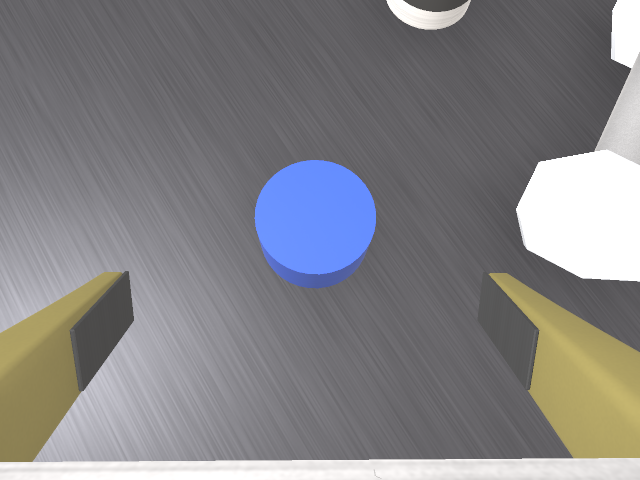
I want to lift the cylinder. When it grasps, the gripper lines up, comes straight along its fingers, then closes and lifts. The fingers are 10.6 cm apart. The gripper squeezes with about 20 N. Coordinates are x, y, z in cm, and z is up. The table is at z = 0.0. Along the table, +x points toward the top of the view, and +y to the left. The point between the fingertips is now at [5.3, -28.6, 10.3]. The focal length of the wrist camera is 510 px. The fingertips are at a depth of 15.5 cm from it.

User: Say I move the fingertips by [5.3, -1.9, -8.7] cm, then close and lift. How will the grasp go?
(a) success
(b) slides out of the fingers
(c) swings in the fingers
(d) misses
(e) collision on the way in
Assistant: a

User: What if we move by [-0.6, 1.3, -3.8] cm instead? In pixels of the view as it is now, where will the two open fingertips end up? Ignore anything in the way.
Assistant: [128, 330] and [413, 330]

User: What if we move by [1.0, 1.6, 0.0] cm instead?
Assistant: [83, 262] and [426, 263]
